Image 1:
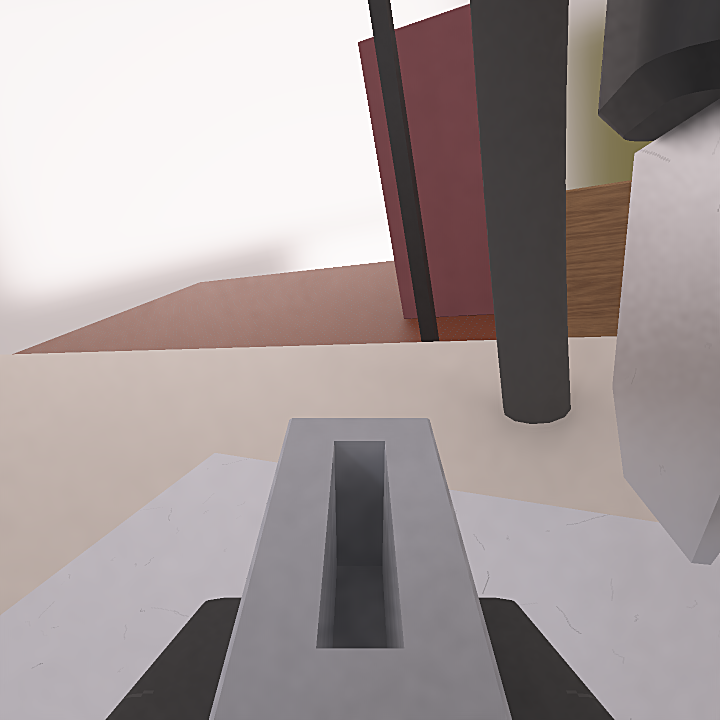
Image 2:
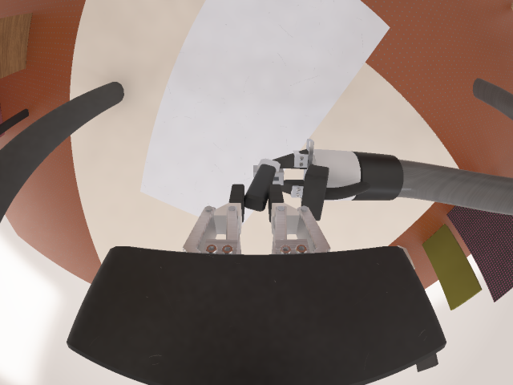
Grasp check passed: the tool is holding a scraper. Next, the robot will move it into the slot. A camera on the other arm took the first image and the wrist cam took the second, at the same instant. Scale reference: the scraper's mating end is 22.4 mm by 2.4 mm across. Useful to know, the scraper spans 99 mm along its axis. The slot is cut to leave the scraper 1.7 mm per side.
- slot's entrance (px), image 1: (359, 516)
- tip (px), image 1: (659, 513)
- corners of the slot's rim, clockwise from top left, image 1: (334, 441), (384, 441), (404, 648), (316, 648)
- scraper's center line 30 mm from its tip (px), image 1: (706, 121)
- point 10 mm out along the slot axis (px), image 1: (359, 416)
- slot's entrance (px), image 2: (268, 178)
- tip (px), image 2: (271, 160)
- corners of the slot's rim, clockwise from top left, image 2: (257, 176), (279, 176), (278, 181), (257, 181)
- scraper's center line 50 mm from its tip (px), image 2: (264, 177)
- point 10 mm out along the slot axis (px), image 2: (268, 182)
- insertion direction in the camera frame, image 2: [0.00, -0.47, 0.88]
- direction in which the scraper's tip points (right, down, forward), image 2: [0.19, -0.46, 0.87]
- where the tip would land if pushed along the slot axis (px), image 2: (271, 159)
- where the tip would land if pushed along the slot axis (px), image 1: (653, 537)
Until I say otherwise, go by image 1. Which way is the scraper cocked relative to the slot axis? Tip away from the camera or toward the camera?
toward
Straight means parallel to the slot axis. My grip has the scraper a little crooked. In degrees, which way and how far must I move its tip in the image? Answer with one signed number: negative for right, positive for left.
3.7°
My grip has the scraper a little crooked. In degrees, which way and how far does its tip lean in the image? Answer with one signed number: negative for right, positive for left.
-3.7°
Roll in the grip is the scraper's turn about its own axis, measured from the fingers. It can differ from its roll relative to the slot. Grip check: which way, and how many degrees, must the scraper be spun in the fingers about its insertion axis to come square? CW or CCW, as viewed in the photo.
CCW 11.1°
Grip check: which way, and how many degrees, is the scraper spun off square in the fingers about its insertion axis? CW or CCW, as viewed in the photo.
CW 11.1°
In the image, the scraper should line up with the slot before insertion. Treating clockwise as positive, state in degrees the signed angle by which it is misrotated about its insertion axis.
+11.1°
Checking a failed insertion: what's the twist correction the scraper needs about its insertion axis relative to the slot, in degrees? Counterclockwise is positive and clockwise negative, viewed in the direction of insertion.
11.1°
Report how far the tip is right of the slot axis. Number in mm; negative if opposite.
+24.1
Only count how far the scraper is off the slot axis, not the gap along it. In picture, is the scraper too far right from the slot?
Yes
